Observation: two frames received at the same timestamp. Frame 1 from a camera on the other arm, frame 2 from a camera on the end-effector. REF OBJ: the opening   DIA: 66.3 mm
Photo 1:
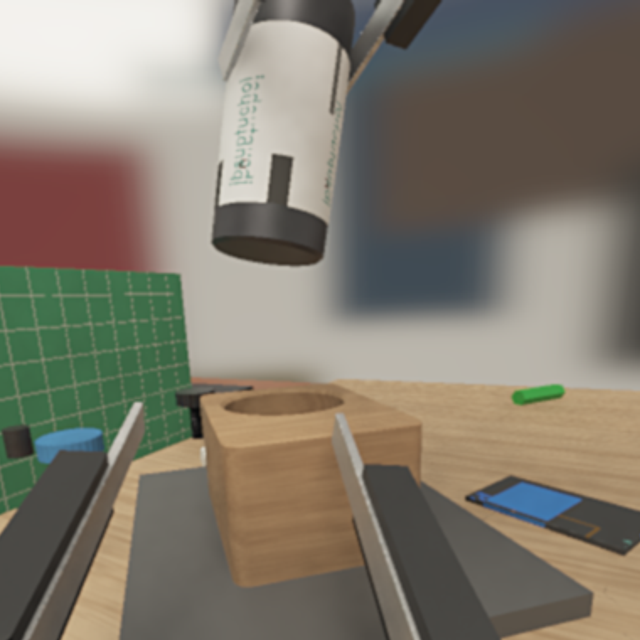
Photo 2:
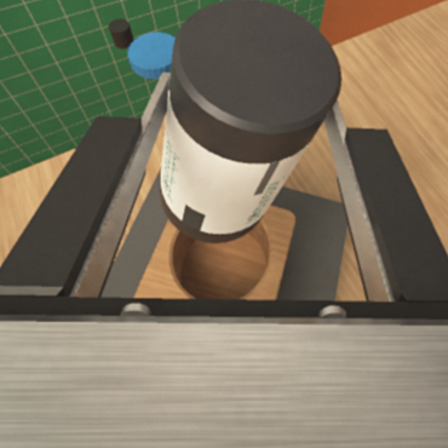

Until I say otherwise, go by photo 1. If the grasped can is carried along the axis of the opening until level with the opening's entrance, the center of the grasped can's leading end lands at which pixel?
(274, 397)
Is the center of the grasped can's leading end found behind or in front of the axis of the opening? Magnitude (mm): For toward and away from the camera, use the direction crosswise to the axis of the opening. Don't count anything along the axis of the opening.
8 mm behind
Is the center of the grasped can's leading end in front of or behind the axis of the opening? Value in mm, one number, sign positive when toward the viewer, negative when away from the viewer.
-8
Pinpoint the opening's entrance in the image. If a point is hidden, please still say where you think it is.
(283, 400)
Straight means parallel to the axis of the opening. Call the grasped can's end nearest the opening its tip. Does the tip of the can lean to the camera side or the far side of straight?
It leans to the camera side, by 5.4°.
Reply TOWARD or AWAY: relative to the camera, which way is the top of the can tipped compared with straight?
AWAY
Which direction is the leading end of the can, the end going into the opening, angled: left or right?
left
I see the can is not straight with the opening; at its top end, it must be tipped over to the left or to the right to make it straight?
It must be tipped to the left.
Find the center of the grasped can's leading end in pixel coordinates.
(267, 255)
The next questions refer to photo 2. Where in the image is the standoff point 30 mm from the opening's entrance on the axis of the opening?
(219, 235)
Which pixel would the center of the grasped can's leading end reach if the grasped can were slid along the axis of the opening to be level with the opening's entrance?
(222, 235)
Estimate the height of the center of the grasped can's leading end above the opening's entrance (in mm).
77
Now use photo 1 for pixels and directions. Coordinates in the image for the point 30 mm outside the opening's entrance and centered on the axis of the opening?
(281, 345)
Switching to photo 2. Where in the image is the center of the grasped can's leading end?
(215, 189)
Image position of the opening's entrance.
(221, 249)
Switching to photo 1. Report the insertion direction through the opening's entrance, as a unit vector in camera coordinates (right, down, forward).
[0.05, 0.97, 0.25]
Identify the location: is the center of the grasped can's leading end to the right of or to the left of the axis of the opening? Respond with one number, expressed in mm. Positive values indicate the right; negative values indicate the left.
-5
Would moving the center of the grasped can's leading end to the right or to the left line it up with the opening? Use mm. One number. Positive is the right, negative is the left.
5
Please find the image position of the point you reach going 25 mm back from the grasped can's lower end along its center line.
(272, 205)
